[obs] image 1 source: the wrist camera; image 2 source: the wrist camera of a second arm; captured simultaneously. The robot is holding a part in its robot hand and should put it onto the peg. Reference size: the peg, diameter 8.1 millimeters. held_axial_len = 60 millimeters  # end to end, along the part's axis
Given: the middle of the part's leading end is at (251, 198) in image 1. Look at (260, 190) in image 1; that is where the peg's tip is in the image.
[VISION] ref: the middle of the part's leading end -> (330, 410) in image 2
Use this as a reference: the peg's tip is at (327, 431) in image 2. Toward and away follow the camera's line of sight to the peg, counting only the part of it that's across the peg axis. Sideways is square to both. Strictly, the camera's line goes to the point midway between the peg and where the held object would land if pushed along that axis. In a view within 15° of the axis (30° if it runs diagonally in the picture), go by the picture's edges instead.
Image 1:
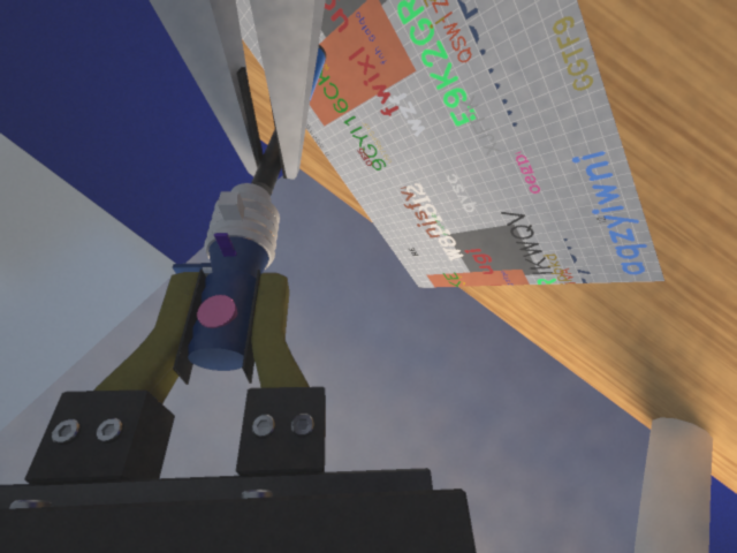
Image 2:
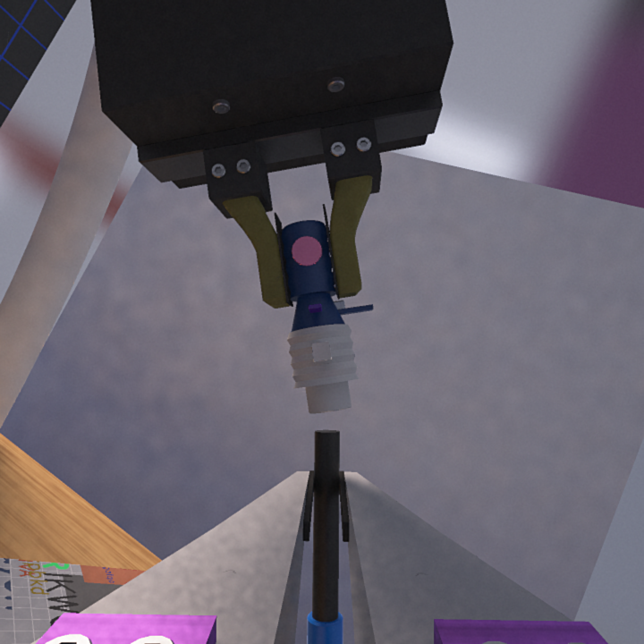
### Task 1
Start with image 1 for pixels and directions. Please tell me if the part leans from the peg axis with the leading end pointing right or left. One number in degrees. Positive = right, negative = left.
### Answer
-7.6
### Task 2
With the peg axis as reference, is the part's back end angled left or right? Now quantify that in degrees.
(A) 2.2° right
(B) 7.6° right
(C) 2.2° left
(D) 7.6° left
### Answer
B
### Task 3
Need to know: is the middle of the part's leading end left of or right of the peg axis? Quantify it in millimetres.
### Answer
left, 2 mm
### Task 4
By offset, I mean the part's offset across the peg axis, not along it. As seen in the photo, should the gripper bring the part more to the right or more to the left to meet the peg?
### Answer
It should bring it more to the right.
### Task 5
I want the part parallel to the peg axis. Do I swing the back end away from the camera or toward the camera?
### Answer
away
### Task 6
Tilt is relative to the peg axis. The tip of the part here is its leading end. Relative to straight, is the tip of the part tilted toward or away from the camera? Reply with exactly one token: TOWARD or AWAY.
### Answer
AWAY
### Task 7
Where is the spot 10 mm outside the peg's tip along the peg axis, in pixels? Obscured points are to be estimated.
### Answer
(252, 209)
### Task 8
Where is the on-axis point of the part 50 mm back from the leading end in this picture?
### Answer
(225, 325)
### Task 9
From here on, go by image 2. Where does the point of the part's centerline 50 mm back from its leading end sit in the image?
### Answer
(307, 257)
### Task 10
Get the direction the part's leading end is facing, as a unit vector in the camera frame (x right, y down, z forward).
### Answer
[0.15, 0.98, -0.11]
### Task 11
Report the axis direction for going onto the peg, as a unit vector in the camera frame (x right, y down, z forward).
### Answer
[-0.01, 0.99, -0.12]
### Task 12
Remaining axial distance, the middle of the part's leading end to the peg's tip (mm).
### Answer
7 mm
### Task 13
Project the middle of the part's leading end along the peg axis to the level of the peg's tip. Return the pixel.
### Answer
(330, 432)
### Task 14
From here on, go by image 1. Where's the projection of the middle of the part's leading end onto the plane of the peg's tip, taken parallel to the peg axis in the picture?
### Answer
(256, 184)
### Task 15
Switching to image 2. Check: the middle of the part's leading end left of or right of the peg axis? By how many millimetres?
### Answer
right, 1 mm
